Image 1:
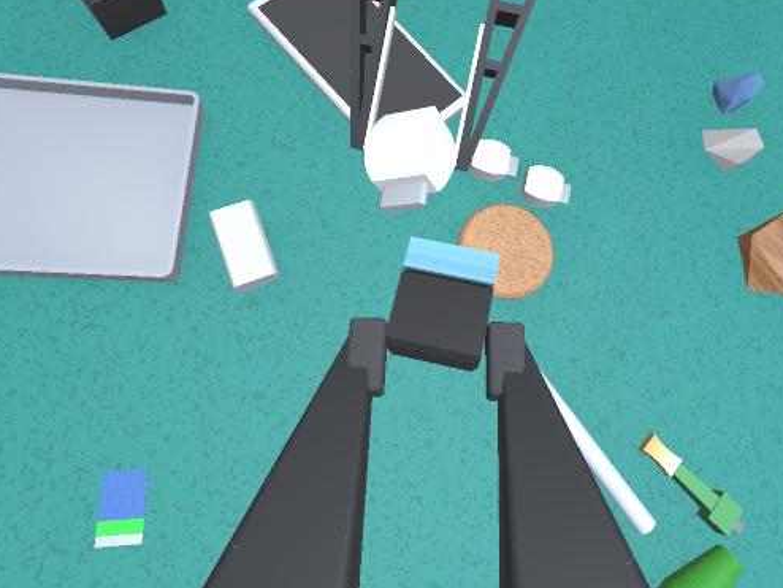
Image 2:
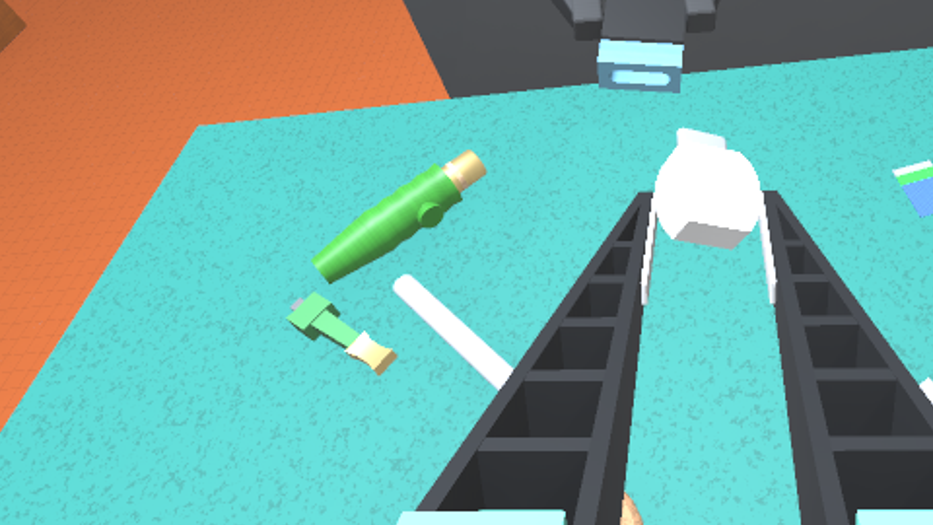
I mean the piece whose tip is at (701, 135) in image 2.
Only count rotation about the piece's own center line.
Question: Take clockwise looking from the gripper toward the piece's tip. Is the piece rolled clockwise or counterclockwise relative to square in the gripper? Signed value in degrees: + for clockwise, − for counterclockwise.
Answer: 27

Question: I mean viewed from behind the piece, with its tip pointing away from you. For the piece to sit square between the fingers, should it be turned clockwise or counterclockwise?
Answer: counterclockwise

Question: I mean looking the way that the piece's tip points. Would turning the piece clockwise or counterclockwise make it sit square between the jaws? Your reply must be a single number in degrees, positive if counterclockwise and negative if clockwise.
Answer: 27

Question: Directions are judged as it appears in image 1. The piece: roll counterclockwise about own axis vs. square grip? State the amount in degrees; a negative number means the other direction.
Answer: 27
